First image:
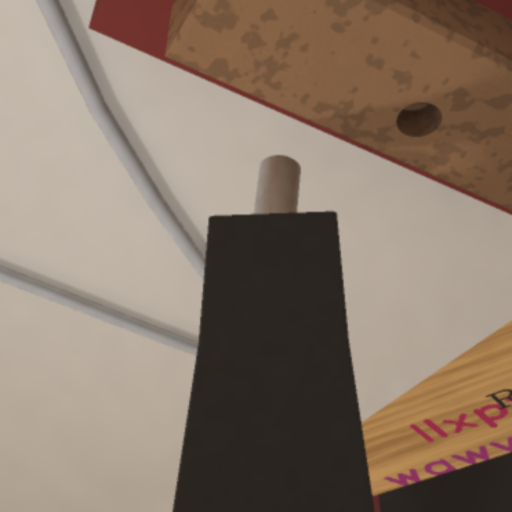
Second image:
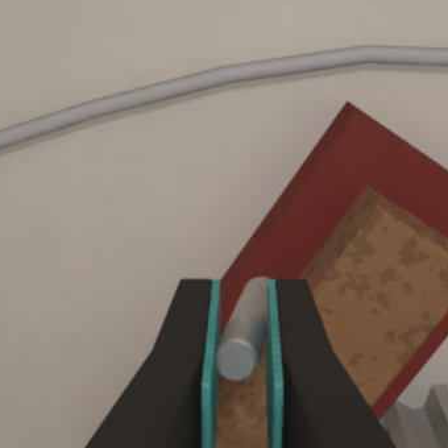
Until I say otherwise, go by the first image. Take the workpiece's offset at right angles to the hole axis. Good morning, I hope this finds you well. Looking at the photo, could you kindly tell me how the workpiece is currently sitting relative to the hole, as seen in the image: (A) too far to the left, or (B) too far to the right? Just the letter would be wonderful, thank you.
A

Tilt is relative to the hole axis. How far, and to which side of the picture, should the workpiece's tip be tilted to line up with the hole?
7° to the left

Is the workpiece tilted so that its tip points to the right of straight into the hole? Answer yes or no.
yes

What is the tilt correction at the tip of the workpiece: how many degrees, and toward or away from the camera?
8° away from the camera

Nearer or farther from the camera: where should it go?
nearer

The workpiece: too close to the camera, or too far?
Too far

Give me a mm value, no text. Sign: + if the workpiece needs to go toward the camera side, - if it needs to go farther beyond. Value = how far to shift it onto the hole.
5.4
